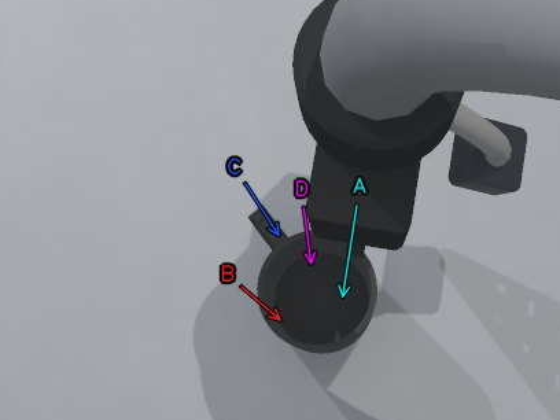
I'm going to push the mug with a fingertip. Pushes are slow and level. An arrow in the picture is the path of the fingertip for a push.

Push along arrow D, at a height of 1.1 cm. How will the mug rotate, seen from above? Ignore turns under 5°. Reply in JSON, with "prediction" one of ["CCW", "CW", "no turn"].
{"prediction": "no turn"}
